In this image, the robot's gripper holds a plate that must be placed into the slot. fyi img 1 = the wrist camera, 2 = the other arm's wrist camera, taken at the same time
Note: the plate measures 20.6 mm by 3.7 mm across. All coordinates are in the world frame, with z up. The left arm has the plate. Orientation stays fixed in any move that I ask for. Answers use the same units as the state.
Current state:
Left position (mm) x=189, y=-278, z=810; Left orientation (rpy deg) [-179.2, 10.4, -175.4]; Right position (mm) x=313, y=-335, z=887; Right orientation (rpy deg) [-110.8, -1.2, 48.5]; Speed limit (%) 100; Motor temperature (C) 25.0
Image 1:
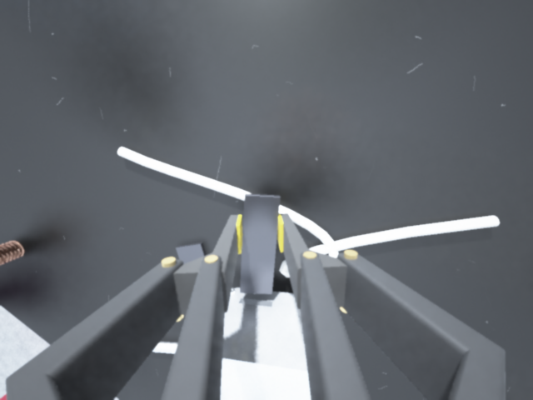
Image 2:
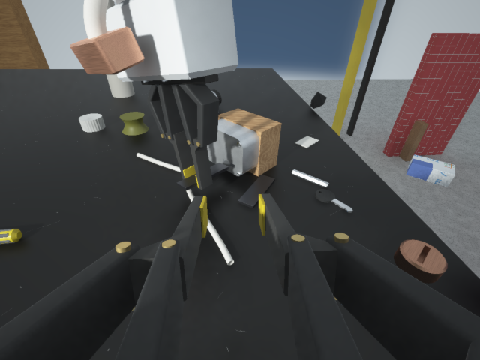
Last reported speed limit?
100%
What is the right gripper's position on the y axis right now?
-335 mm
